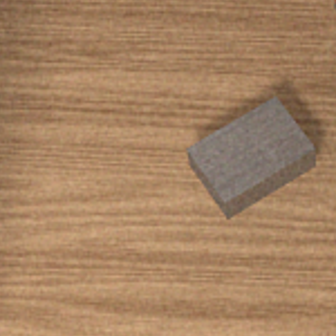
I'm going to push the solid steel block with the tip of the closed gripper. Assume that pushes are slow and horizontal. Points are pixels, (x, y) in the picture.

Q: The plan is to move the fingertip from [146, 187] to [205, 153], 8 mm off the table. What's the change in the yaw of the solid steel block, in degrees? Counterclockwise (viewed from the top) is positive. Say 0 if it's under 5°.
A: -10
